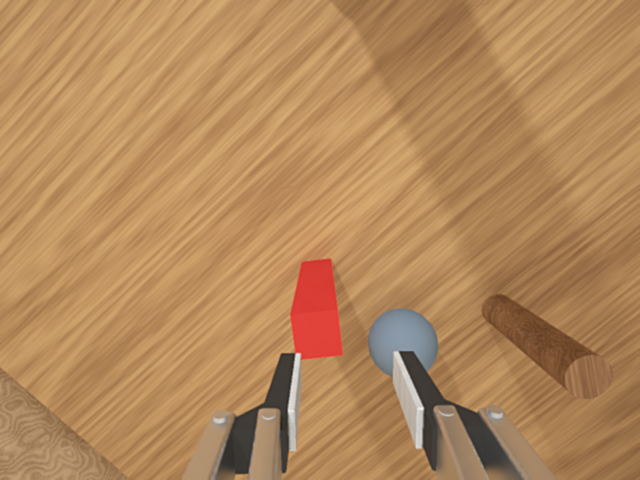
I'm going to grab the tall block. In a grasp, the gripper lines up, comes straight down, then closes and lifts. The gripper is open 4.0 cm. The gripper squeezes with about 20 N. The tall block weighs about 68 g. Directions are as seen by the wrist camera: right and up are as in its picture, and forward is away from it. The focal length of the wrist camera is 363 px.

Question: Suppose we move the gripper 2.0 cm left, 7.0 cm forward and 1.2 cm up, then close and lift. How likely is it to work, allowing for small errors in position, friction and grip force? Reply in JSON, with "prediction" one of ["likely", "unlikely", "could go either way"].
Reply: {"prediction": "could go either way"}
